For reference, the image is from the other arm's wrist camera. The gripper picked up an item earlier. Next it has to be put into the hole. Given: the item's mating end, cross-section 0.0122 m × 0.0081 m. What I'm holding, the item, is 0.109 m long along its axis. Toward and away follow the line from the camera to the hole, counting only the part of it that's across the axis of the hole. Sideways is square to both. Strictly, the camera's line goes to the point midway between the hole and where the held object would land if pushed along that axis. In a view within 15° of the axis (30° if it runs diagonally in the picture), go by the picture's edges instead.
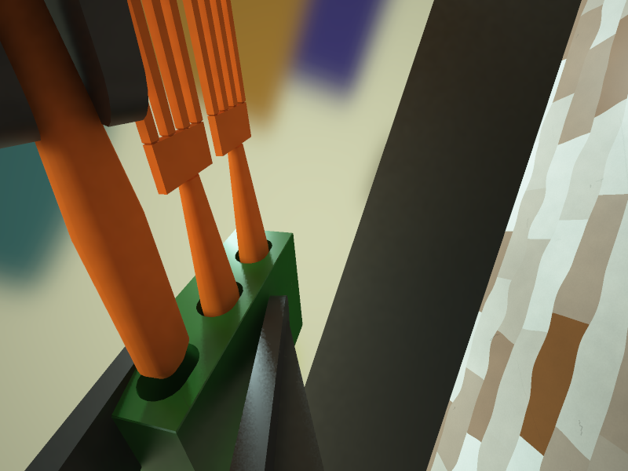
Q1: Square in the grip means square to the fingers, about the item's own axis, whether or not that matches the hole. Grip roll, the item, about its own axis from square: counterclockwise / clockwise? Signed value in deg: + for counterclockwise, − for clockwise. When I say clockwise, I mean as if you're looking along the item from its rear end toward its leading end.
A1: 31
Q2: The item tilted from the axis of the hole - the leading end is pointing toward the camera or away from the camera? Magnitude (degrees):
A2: 0°
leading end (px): [169, 364]
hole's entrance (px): [169, 369]
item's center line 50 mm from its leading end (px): [72, 135]
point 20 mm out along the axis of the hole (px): [139, 301]
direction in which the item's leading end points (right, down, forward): [0.06, 0.85, 0.52]
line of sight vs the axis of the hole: 44°
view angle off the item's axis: 45°
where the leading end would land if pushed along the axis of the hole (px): [171, 367]
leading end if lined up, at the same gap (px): [167, 366]
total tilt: 0°
